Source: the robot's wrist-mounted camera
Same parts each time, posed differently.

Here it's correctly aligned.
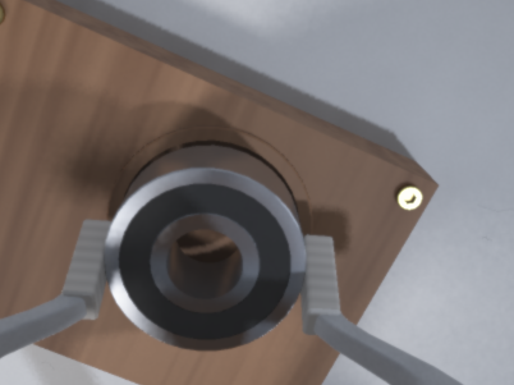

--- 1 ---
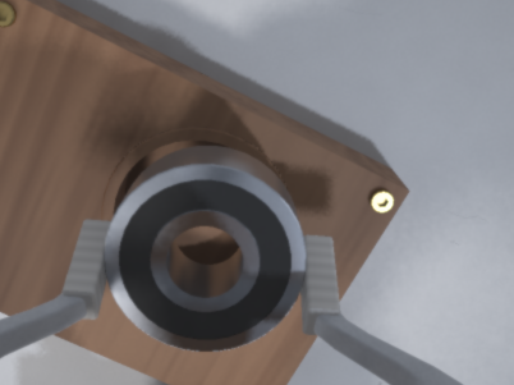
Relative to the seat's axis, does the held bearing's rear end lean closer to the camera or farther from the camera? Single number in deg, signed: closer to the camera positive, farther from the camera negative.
3

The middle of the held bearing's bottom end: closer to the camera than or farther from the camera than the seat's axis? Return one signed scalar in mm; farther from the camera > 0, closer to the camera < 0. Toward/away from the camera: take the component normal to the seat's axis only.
-3.3
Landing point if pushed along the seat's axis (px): x=211, y=211

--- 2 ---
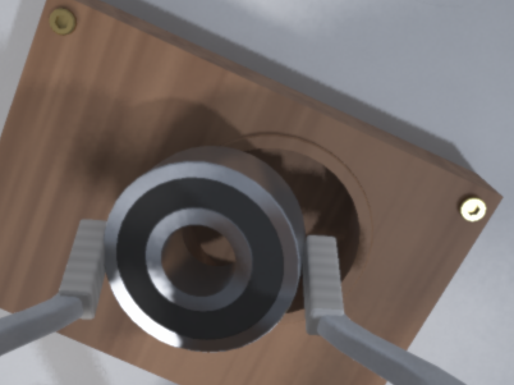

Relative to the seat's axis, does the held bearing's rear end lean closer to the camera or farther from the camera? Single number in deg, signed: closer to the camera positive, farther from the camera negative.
2

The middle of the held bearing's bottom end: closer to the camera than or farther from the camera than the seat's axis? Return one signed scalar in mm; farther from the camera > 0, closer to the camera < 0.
-0.1
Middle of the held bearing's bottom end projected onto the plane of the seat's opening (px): x=216, y=227

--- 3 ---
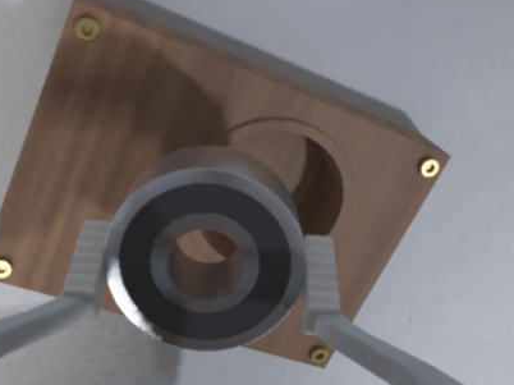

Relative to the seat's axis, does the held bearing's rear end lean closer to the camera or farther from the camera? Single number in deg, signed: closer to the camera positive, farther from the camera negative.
8

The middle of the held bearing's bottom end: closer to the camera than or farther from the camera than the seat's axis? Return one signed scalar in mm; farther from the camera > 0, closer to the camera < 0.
-13.7
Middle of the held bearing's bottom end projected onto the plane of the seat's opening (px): x=196, y=185

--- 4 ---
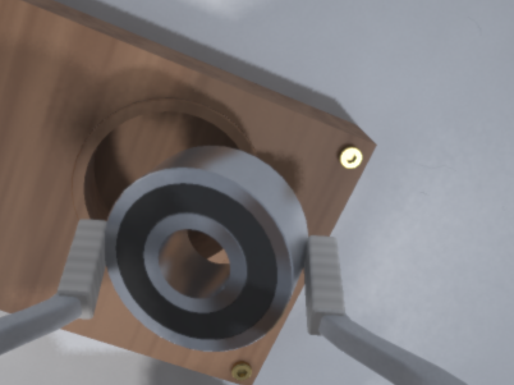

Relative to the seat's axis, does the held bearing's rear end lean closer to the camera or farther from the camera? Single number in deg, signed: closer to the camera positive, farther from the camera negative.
1

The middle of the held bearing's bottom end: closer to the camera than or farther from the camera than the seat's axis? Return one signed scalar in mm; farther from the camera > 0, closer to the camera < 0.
3.5
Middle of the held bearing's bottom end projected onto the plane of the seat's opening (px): x=216, y=205

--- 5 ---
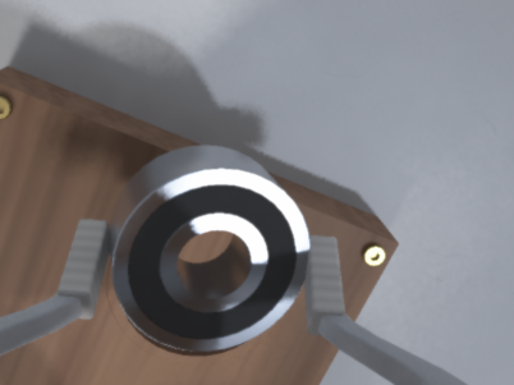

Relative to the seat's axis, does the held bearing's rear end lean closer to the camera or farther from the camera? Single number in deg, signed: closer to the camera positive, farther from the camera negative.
-1

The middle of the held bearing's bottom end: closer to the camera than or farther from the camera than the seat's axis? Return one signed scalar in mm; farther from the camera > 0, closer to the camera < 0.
-22.8
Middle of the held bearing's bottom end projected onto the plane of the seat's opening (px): x=198, y=210

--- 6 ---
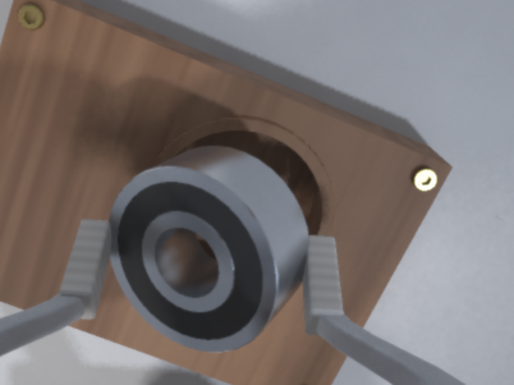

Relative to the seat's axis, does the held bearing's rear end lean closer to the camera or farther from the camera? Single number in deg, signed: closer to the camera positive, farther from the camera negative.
-2

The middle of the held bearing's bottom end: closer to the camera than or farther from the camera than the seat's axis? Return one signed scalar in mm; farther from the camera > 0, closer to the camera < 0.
-0.1
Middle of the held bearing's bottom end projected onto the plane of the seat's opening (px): x=225, y=211

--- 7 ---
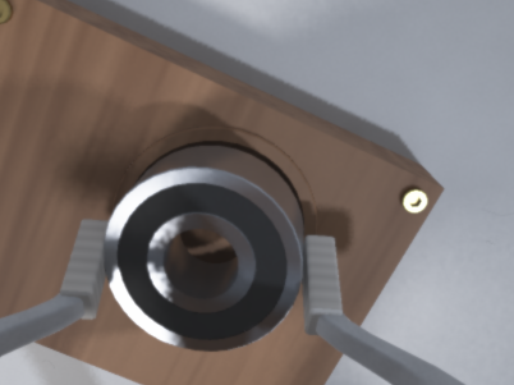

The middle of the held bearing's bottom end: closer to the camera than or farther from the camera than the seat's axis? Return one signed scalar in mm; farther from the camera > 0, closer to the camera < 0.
0.1
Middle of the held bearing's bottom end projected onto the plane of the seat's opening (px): x=213, y=228
